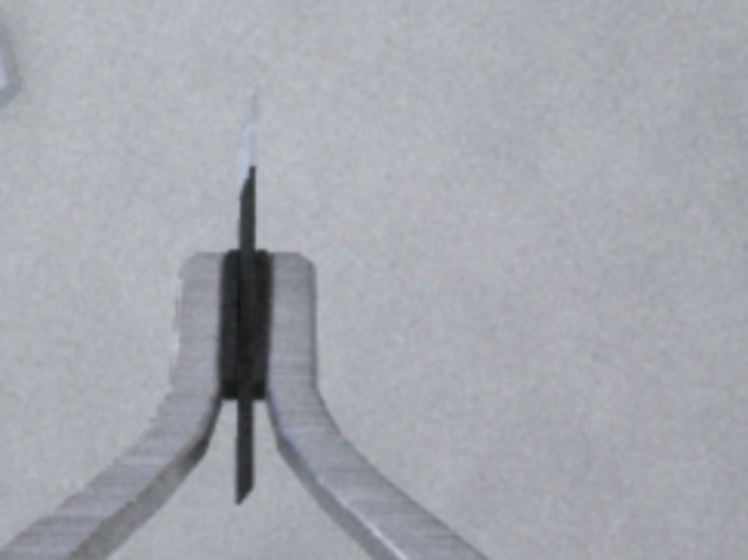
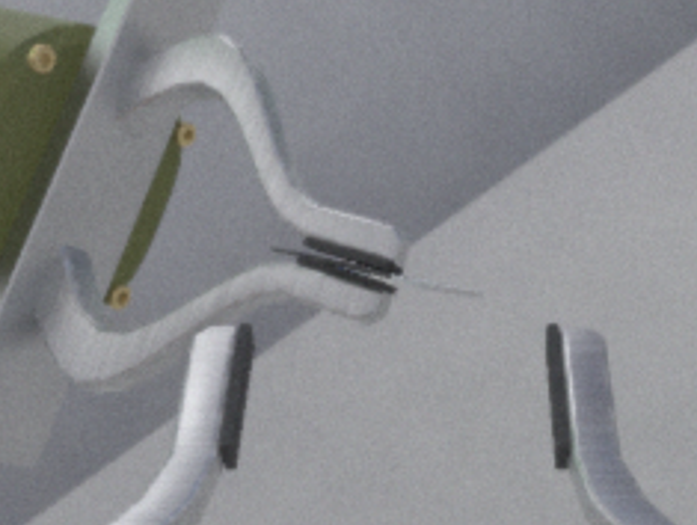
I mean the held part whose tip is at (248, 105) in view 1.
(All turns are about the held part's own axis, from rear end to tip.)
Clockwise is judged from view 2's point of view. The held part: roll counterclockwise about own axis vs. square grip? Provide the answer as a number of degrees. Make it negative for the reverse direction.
10
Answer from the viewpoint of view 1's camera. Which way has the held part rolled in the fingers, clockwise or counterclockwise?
clockwise
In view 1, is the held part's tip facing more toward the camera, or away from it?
away
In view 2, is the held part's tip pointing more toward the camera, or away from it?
toward
